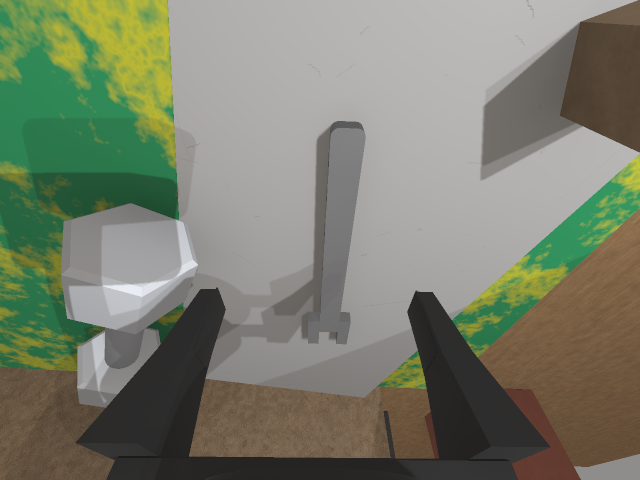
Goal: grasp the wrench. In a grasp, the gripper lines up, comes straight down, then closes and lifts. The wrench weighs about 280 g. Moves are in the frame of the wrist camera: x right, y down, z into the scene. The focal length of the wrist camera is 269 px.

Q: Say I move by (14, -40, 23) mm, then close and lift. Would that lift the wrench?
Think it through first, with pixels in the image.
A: Open fingertips: (263, 216) and (422, 219)
Their height above the table: 15 mm
Way in: clear.
Between the pads: nothing. They close 6 mm short of it.
Answer: No

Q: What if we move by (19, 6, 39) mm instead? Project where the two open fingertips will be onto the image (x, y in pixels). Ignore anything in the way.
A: (277, 295) and (421, 297)

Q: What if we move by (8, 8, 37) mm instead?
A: (258, 298) and (403, 300)

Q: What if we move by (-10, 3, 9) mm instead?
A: (209, 301) and (385, 304)

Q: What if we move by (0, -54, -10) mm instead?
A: (213, 178) and (418, 181)

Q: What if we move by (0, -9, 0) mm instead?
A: (222, 279) and (411, 282)

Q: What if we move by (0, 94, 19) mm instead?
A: (235, 466) and (399, 468)

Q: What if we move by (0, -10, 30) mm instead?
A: (240, 269) and (393, 271)

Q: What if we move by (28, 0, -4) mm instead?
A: (281, 300) and (476, 303)
